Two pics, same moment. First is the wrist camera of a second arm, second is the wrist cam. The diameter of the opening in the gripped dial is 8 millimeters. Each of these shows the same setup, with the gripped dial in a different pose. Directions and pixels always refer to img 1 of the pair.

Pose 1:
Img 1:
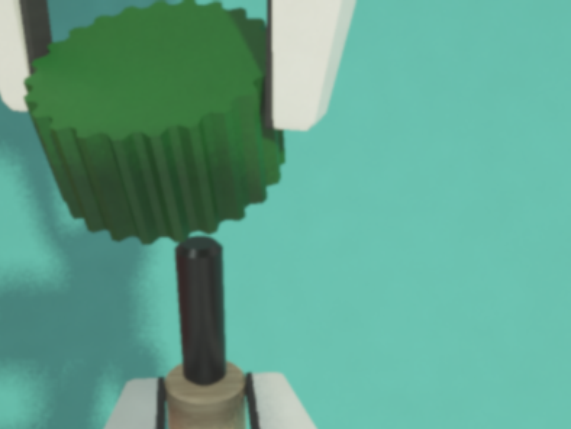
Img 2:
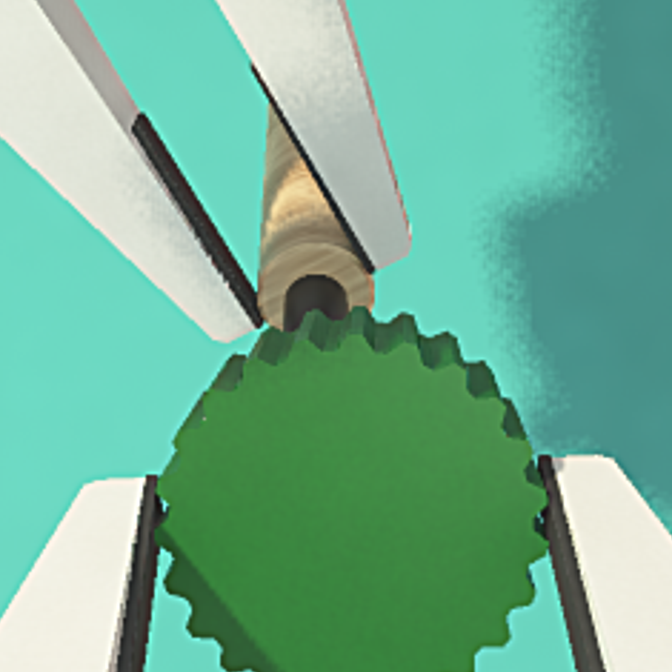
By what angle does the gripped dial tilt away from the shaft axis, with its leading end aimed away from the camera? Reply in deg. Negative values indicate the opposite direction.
20
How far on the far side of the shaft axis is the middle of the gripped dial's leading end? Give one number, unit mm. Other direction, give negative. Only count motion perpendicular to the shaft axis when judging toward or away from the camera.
1.3

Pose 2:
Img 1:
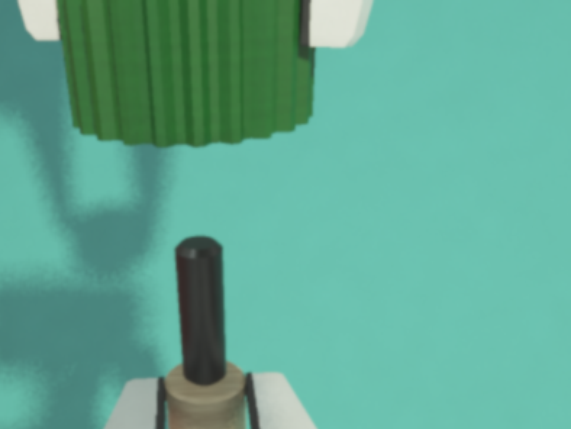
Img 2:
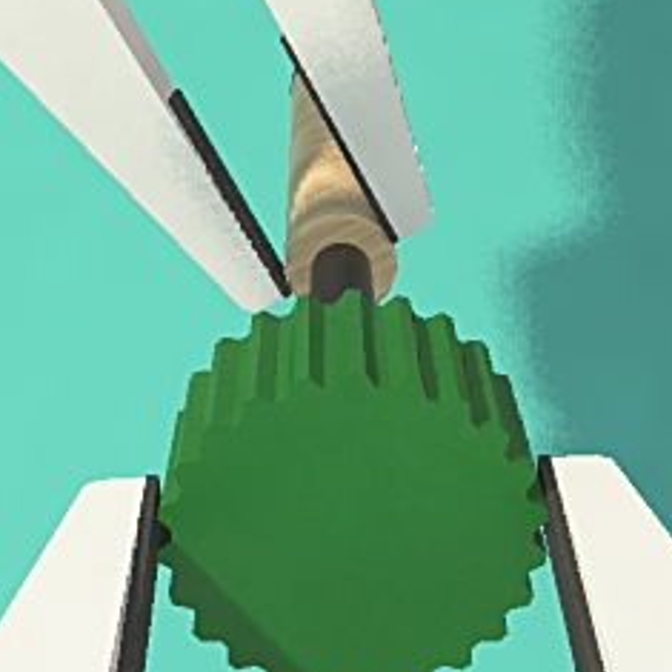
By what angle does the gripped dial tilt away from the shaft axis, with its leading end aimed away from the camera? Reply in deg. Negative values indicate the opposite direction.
0
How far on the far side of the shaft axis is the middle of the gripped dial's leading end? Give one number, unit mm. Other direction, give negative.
0.0

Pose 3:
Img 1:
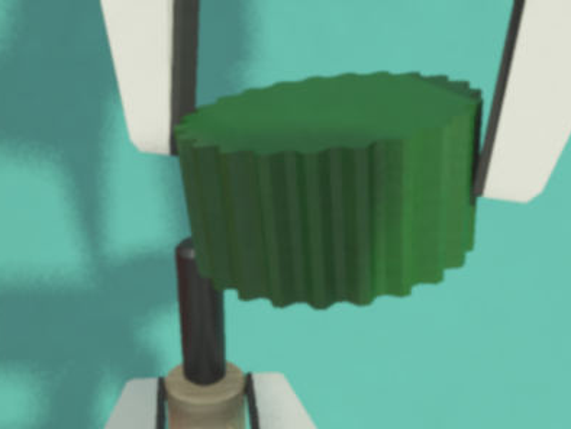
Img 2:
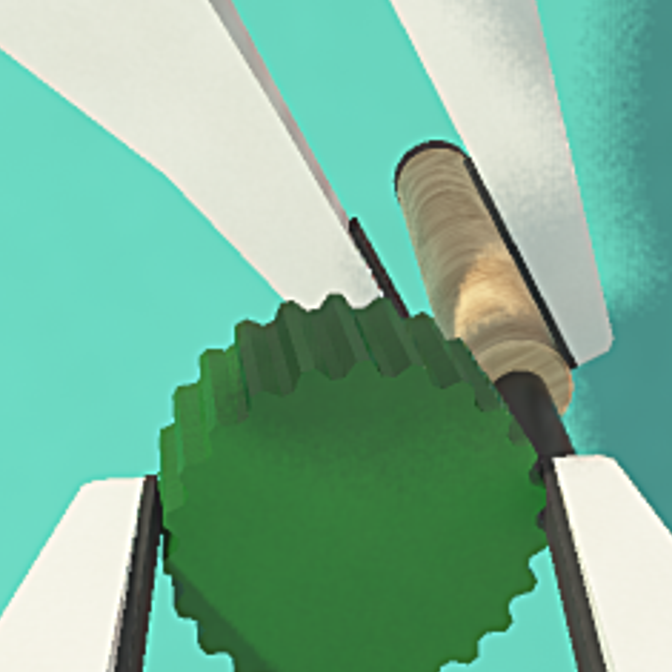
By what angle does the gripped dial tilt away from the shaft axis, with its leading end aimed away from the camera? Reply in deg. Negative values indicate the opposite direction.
1
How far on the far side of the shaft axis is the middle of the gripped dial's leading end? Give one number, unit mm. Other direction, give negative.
-19.5

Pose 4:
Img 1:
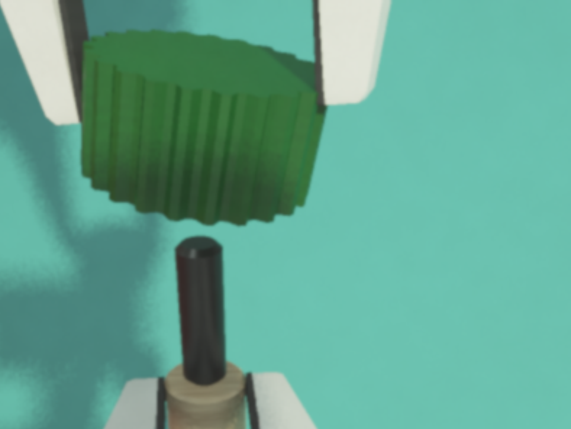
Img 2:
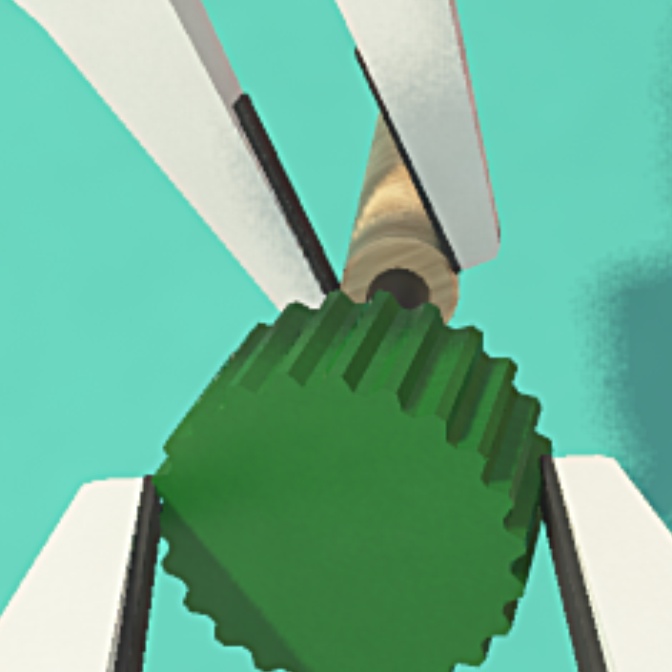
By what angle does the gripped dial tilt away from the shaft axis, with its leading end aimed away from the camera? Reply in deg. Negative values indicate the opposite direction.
4
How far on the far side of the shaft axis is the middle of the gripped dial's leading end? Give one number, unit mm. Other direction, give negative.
0.0

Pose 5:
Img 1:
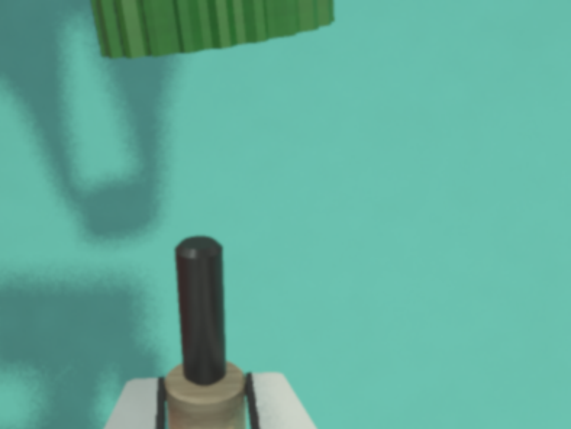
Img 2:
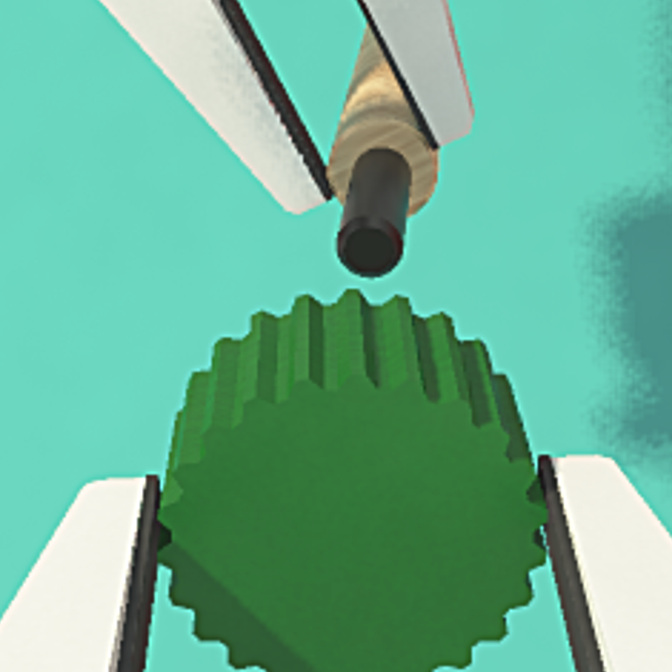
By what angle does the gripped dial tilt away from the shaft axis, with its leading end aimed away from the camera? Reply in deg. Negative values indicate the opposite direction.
-2
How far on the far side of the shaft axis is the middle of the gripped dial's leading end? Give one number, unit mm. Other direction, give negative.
7.7

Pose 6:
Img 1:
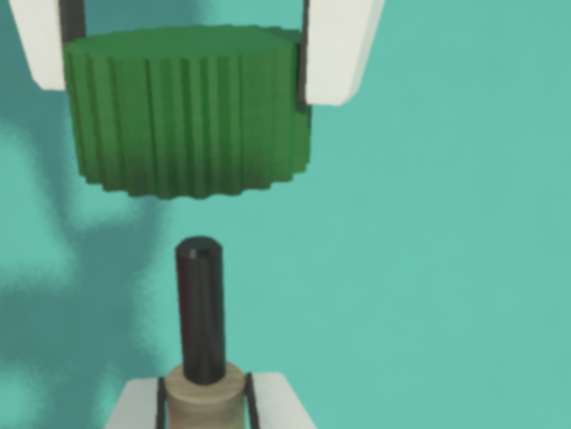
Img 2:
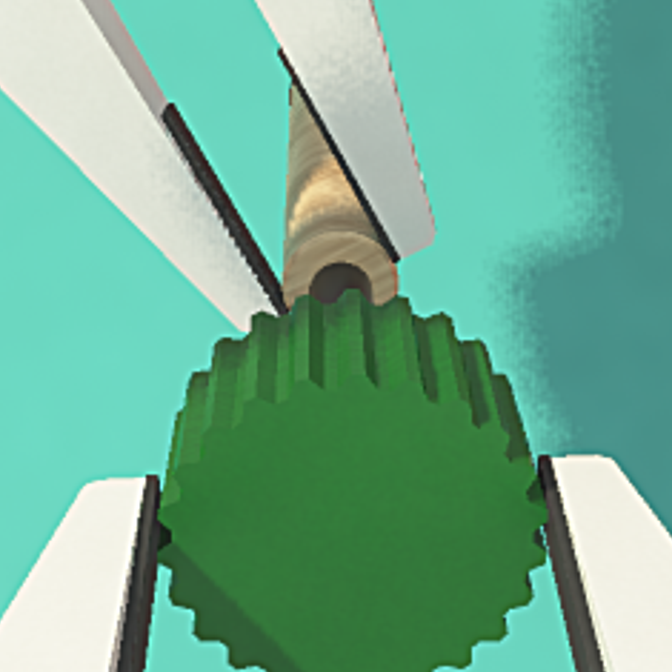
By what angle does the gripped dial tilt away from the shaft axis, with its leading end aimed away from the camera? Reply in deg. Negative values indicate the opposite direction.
0
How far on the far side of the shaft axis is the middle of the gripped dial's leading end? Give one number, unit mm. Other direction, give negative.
0.0
